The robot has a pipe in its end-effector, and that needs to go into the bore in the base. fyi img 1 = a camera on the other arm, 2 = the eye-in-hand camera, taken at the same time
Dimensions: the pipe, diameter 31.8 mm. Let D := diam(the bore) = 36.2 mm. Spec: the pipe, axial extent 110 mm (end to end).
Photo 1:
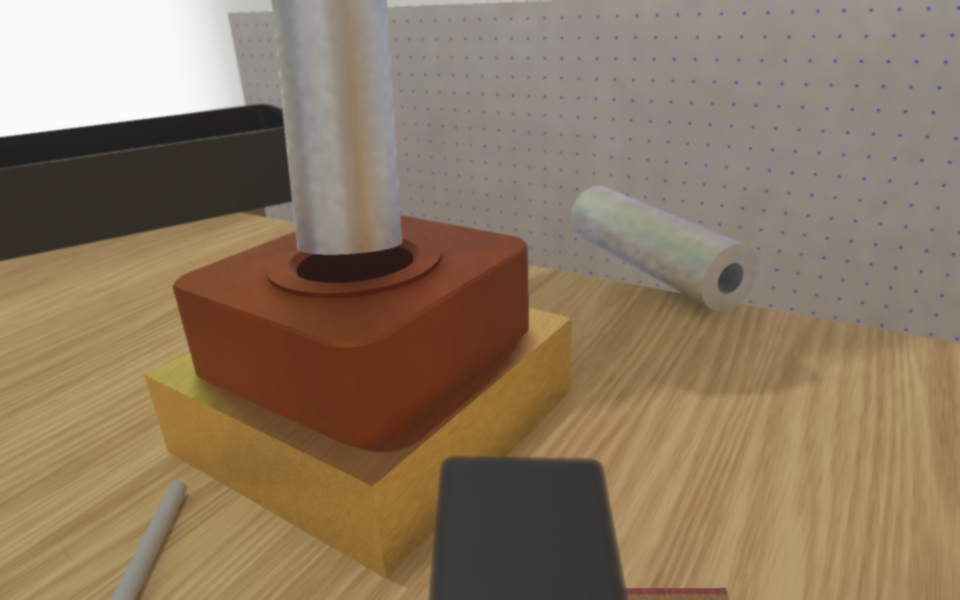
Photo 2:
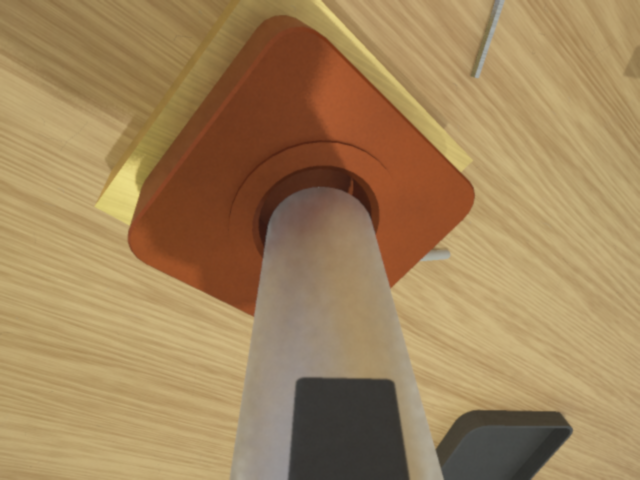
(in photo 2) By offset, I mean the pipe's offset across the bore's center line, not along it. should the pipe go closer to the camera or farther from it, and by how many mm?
closer to the camera, 1 mm

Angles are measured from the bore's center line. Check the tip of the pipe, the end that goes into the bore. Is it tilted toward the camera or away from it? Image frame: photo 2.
Away from it

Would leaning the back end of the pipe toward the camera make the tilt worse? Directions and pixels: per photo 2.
Yes

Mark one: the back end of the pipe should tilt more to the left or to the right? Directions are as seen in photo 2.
right
